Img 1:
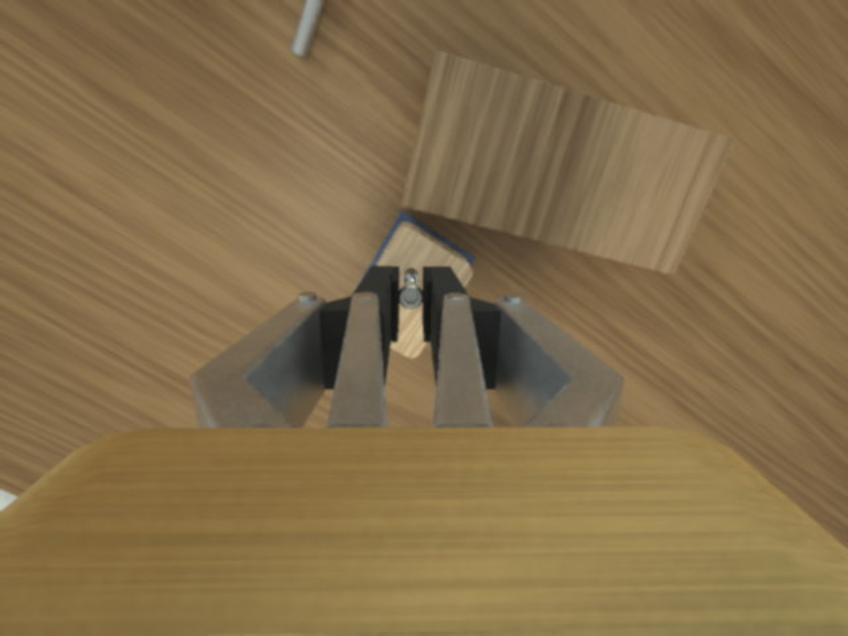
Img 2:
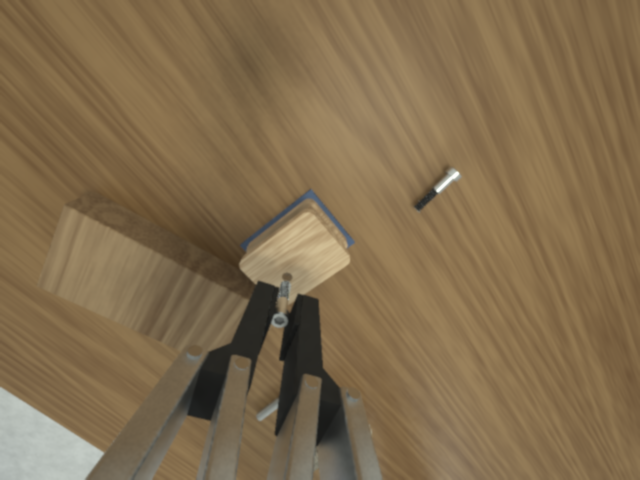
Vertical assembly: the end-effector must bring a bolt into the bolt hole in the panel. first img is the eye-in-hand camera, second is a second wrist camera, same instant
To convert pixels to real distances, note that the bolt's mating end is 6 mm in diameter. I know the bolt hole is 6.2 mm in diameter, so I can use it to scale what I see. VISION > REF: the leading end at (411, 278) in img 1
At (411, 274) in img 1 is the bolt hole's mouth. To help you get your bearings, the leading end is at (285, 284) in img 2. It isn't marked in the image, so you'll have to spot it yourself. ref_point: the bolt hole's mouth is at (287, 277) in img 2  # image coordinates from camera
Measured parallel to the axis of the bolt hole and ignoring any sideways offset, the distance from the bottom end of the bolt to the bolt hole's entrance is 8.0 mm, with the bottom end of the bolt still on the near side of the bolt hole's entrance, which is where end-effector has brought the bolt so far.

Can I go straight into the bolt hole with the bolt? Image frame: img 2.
Yes. It's lined up and straight, so guide it straight in.
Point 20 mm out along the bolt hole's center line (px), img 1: (411, 285)
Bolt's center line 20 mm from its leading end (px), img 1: (410, 290)
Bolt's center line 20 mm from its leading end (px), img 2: (281, 306)
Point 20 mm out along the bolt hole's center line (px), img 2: (283, 296)
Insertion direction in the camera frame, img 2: [0.00, -0.41, 0.91]
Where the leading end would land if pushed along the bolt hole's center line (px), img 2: (287, 277)
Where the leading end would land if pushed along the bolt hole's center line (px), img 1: (411, 274)
